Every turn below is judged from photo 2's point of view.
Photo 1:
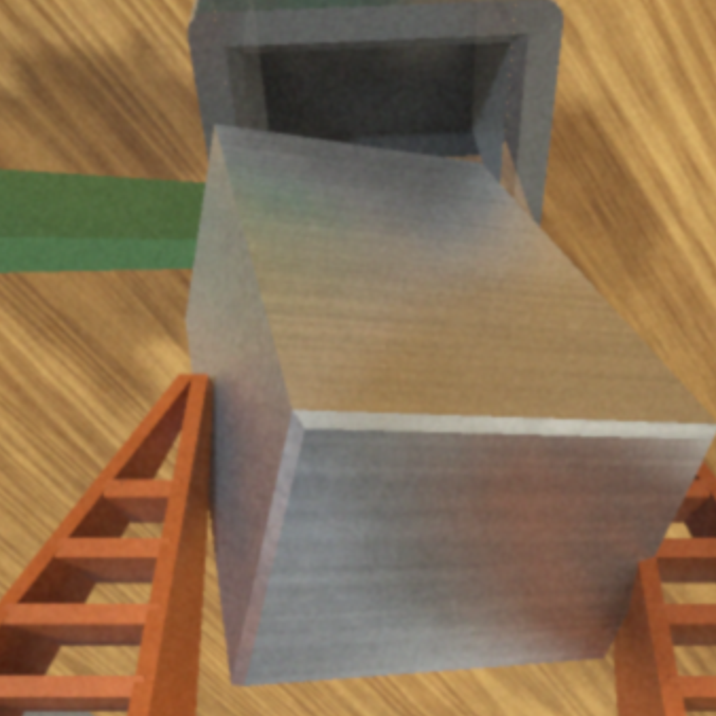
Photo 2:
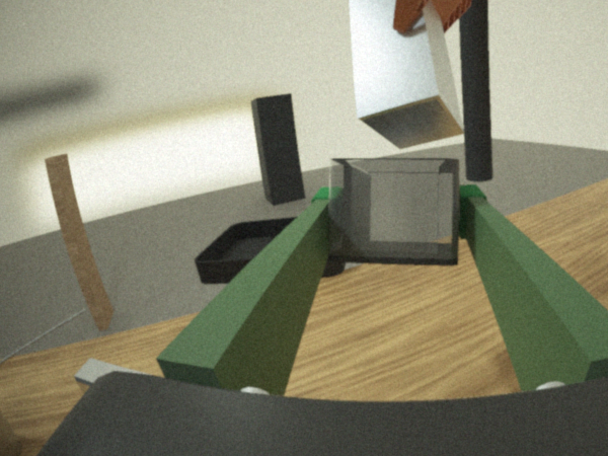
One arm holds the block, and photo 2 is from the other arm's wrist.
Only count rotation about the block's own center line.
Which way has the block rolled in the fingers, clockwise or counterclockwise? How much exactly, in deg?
14.4° counterclockwise

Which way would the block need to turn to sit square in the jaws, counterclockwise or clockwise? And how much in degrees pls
14.4° clockwise
